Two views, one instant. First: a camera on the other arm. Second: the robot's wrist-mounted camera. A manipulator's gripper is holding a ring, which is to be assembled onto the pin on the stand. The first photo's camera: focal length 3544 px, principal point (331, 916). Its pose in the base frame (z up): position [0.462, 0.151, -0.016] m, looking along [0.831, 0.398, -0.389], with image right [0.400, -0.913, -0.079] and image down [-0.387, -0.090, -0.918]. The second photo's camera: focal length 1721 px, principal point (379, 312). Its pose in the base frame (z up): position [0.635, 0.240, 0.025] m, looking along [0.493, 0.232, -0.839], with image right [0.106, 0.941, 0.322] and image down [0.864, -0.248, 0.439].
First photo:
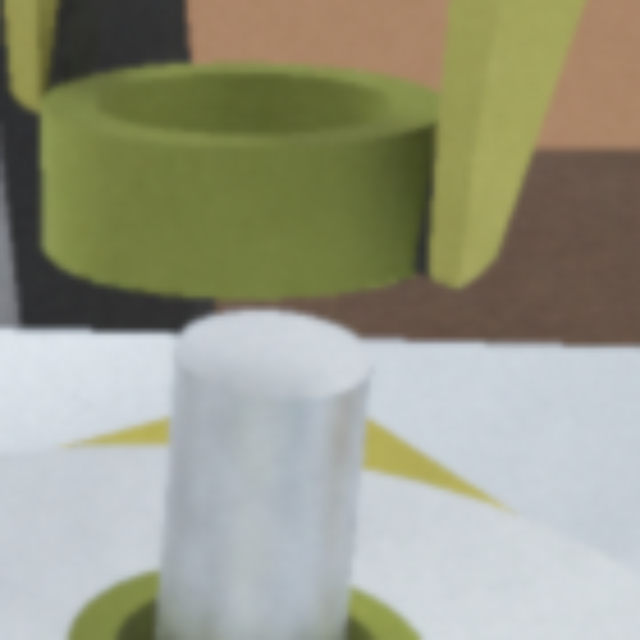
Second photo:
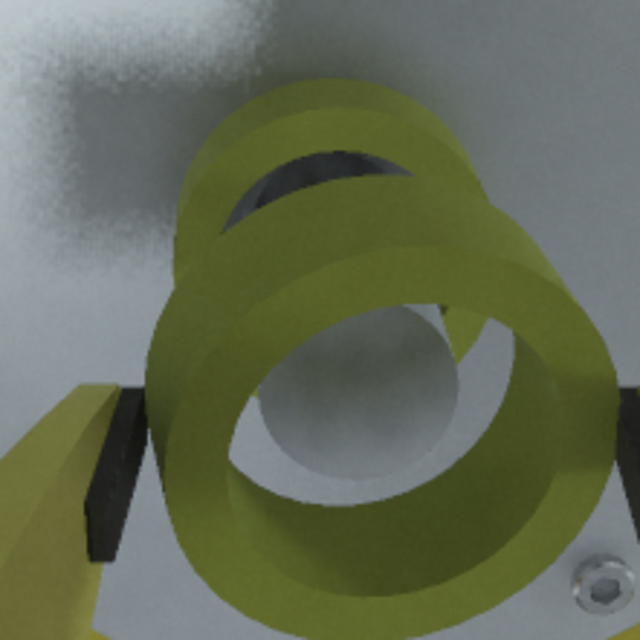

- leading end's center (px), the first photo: (245, 248)
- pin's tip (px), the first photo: (273, 354)
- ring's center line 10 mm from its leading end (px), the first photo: (245, 112)
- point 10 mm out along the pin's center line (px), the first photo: (283, 234)
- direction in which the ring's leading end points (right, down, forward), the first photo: [-0.01, 0.91, 0.42]
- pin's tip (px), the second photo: (358, 390)
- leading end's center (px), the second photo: (360, 372)
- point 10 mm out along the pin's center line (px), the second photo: (368, 449)
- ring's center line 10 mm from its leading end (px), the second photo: (396, 450)
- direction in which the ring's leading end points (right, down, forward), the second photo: [-0.23, -0.47, 0.85]
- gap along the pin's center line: 11.3 mm
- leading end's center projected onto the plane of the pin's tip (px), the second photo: (349, 310)
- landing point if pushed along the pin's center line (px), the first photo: (235, 386)
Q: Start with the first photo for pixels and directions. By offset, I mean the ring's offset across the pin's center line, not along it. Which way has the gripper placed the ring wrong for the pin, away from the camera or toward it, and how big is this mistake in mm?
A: Toward the camera, 6.0 mm.
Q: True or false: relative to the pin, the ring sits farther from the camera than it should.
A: False
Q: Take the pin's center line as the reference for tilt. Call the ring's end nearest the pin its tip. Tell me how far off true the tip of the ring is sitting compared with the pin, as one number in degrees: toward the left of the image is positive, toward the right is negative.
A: -4°
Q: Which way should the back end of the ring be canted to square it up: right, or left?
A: It should be canted right.
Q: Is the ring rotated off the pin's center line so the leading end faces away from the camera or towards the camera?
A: towards
